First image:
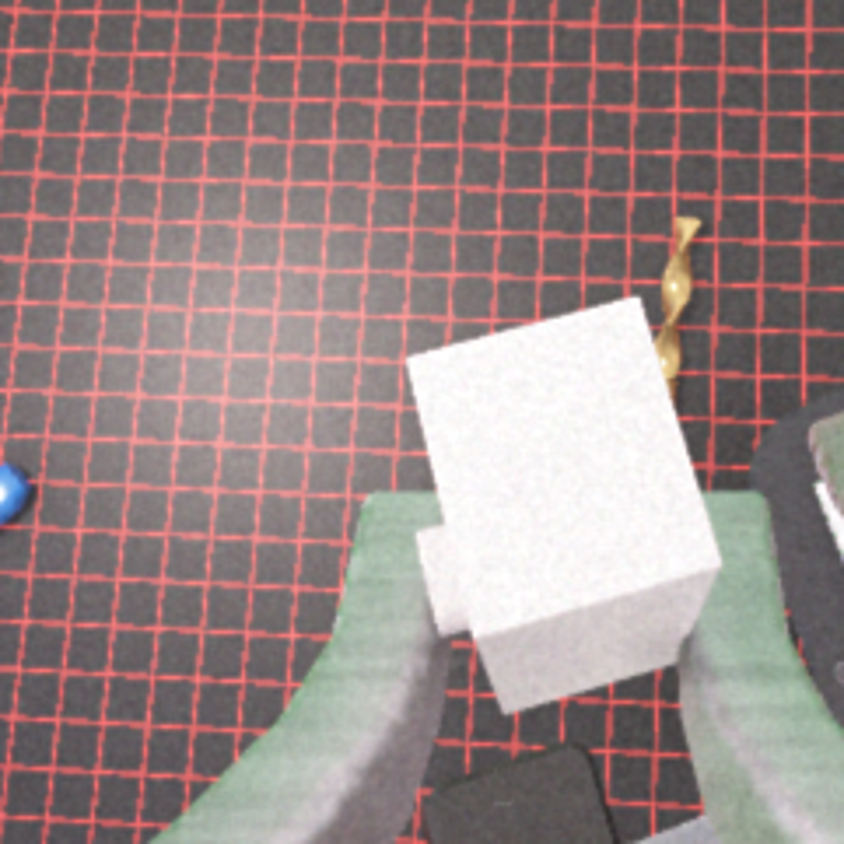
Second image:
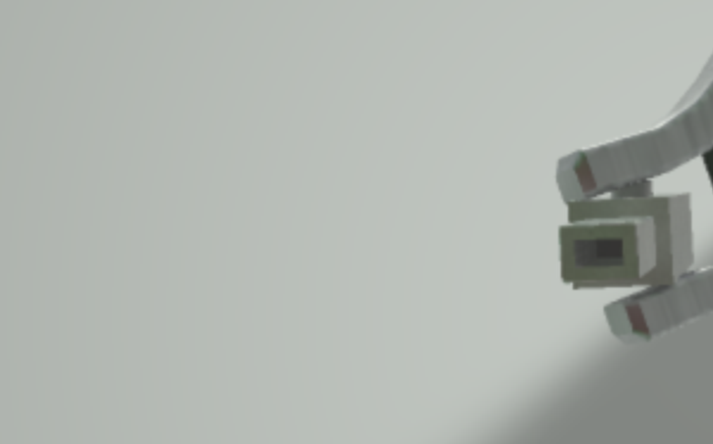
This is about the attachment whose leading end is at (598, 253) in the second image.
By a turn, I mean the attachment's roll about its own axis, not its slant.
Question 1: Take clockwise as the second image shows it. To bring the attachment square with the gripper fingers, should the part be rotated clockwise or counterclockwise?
counterclockwise

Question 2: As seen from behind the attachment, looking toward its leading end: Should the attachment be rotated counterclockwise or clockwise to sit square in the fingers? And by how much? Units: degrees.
clockwise, 16°

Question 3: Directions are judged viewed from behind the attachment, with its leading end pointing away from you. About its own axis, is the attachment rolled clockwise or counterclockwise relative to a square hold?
counterclockwise

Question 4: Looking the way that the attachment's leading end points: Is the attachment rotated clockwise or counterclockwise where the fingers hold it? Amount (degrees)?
counterclockwise, 16°
